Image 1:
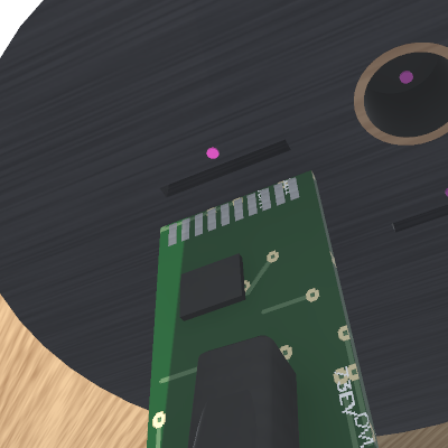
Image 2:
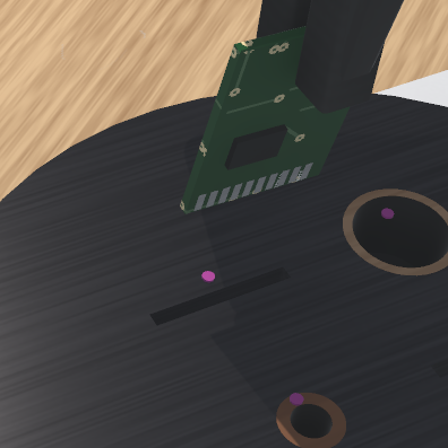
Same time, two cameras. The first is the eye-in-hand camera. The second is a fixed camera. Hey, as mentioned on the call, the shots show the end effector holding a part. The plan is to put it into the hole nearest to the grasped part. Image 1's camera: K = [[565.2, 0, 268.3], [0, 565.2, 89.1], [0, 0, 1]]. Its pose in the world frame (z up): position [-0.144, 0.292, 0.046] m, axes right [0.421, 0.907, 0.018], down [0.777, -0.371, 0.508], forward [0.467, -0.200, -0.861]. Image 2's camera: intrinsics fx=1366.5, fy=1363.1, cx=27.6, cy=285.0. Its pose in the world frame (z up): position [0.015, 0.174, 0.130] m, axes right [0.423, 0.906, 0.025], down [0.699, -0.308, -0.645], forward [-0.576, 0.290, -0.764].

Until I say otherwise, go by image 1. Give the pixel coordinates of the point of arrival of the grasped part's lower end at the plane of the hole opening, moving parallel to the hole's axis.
(239, 135)

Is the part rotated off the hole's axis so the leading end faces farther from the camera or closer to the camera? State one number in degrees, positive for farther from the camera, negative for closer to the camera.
-6

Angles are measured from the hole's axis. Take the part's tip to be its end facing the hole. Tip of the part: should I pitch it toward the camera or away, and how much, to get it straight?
Away, 6°

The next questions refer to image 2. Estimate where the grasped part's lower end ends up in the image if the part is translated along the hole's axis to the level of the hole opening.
(234, 261)

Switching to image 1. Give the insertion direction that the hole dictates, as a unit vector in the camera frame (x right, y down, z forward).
[-0.02, -0.51, 0.86]

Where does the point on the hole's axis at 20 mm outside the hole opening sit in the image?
(216, 260)

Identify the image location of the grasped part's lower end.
(236, 202)

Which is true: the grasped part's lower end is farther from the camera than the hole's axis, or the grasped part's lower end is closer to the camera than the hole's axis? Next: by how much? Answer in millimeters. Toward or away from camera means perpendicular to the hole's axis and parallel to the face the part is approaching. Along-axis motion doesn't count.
closer, 7.2 mm

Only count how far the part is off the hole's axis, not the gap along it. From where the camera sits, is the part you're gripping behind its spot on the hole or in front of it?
In front

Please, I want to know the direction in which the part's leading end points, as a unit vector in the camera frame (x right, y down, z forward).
[-0.10, -0.59, 0.80]

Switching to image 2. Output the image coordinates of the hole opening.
(221, 295)

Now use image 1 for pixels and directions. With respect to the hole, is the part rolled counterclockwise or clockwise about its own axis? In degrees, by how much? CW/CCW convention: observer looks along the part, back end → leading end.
clockwise, 1 deg

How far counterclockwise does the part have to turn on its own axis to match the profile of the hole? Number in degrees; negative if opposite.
+1

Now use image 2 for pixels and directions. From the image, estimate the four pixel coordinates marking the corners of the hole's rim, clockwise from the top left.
(149, 314), (282, 266), (291, 277), (156, 325)

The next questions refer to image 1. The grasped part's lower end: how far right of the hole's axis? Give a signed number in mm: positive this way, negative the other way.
+2.2

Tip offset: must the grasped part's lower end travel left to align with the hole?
yes

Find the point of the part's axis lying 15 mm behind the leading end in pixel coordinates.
(243, 298)

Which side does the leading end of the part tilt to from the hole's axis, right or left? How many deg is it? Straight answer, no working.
left, 5 deg

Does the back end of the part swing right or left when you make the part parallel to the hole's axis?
left

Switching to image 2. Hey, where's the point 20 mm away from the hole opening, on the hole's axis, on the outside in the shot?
(240, 205)

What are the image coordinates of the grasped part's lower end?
(250, 191)

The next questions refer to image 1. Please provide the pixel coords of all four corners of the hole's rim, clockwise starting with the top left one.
(159, 188), (285, 139), (291, 150), (166, 197)

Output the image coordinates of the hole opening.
(224, 169)

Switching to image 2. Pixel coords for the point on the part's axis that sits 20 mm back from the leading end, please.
(286, 100)

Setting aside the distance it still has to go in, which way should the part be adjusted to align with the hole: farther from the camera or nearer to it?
Nearer

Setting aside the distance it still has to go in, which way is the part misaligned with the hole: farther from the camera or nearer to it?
Farther
